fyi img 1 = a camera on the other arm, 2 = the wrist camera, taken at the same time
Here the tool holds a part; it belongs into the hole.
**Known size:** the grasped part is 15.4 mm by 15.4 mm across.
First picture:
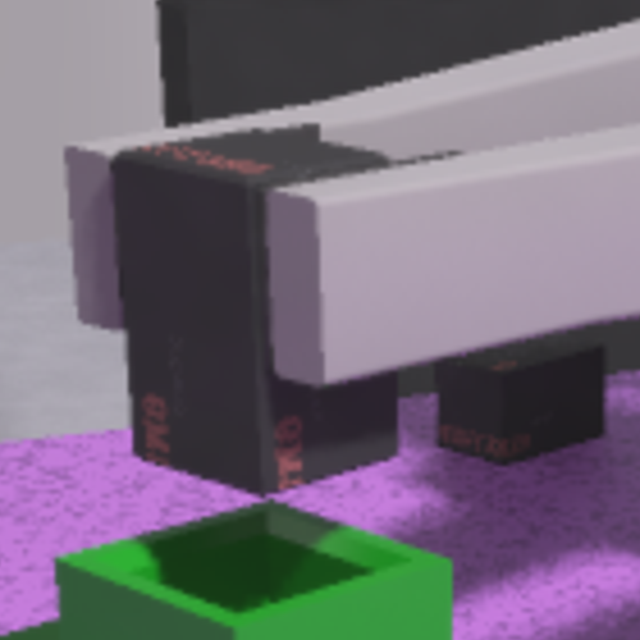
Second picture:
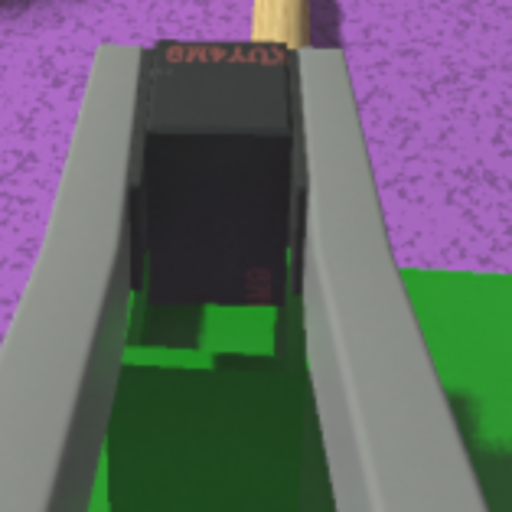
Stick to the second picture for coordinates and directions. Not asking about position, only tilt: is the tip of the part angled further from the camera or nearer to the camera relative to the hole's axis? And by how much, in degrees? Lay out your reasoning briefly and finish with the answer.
If it were straight, the part would be seen about 43° from end-on
It's seen about 43° from end-on
Its top leans 43 - 43 = 0°
So: 0 degrees
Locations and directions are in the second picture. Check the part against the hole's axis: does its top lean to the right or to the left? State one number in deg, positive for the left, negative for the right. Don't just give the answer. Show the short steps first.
Tip at [217, 254]
20 mm back along its center line: [219, 120]
If it were straight, that would be at [219, 120]
The difference has a component of 0.0 px to the left
At about 8.9 px/mm, that's 0.0 / 8.9 = 0.0 mm
Its top leans asin(0.0 / 20) = 0° that way
So: 0
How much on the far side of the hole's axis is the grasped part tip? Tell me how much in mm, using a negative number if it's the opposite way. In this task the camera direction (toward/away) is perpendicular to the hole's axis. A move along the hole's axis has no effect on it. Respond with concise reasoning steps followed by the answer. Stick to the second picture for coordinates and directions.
The second picture: tip at [217, 254], hole at [211, 285]
The first picture: tip at [267, 460], hole at [254, 558]
Let g be the gap along the axis, d the offset away from the second picture's camera, and s the offset to the right in the second picture
s ≈ 0.6 mm
In the second picture it looks 3.3 mm out along the axis: 0.67 g + 0.74 d = 3.3
In the first picture it looks 8.2 mm out along the axis: 0.95 g - 0.22 d + 0.24 s = 8.2
Solving: g = 7.9 mm, d = -2.7 mm
So: -2.7
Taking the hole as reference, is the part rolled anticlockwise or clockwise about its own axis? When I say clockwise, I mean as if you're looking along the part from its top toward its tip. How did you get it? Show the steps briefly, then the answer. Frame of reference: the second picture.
Across its tip, its midline runs from [157, 253] to [277, 255]
Matched to the hole, that would run from [157, 251] to [277, 258]
So it's rolled about 3° anticlockwise
So: Anticlockwise
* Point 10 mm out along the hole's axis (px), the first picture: [248, 443]
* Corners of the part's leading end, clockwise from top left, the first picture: [143, 461], [271, 426], [390, 459], [263, 497]
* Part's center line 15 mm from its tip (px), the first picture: [258, 282]
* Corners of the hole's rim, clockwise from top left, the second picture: [154, 231], [277, 238], [275, 345], [138, 337]
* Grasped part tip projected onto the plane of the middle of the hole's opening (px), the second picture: [216, 303]
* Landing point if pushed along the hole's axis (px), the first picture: [272, 549]
